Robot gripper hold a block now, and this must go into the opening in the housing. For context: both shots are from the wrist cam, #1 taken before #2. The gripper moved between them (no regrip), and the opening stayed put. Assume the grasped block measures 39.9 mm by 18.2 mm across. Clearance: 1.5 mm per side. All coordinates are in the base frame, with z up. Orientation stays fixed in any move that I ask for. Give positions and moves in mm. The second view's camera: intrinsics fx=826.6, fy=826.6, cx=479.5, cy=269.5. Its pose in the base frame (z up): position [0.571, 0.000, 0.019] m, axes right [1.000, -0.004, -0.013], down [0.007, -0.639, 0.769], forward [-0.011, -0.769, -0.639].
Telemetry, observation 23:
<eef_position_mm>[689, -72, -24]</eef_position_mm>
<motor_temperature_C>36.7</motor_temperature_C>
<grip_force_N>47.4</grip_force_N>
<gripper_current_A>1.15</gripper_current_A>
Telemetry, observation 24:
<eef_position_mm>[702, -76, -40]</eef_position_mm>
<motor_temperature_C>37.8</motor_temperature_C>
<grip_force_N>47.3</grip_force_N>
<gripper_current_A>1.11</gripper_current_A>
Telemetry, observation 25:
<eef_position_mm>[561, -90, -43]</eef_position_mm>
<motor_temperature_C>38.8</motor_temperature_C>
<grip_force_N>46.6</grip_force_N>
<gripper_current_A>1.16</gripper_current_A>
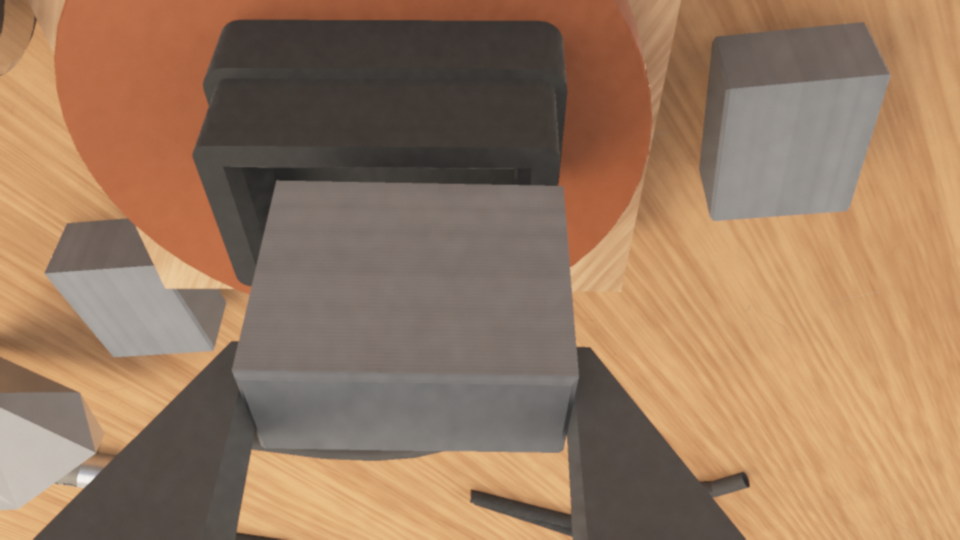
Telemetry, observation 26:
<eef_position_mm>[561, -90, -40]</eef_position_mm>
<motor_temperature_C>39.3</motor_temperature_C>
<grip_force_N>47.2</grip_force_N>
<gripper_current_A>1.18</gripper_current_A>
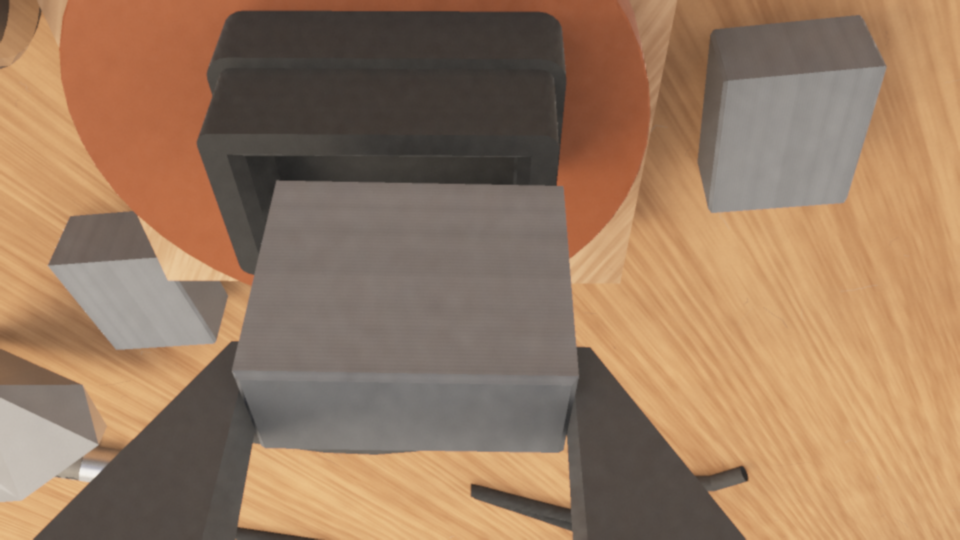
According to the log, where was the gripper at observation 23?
[689, -72, -24]

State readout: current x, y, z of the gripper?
[561, -90, -40]

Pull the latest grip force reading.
47.2 N
